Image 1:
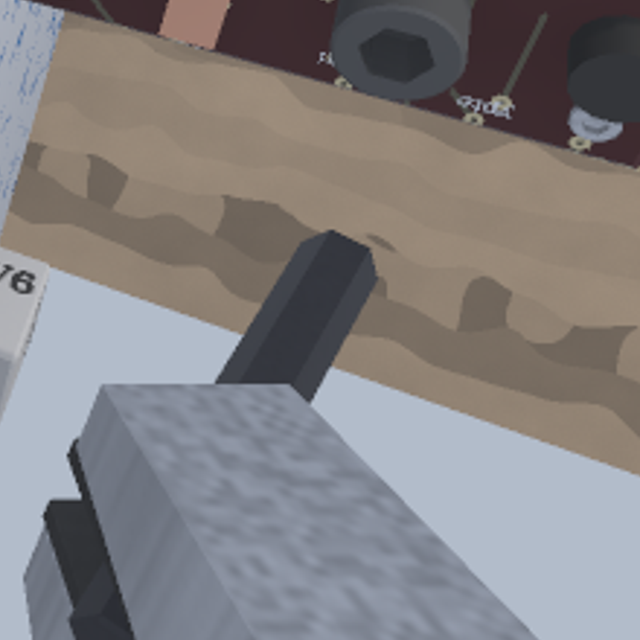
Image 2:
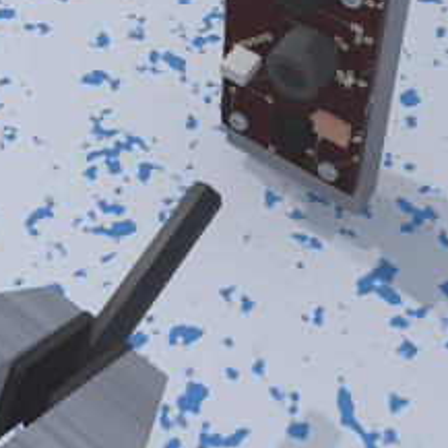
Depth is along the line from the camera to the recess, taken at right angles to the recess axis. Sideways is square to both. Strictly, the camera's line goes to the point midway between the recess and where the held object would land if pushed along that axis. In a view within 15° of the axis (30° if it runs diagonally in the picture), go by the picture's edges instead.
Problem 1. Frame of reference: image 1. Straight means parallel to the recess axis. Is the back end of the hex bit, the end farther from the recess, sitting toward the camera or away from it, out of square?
Toward the camera
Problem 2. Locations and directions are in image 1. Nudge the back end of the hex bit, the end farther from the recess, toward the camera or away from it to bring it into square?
Away from it
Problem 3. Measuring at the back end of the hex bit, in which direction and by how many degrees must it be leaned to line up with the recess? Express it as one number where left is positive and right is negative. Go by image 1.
-11°
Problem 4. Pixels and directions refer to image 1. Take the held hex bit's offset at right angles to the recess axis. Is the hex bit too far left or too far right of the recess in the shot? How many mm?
Left, 1.7 mm
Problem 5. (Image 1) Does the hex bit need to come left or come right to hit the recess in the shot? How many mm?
Right, 1.7 mm
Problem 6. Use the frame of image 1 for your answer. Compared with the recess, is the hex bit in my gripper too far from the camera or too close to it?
It's too far from the camera.
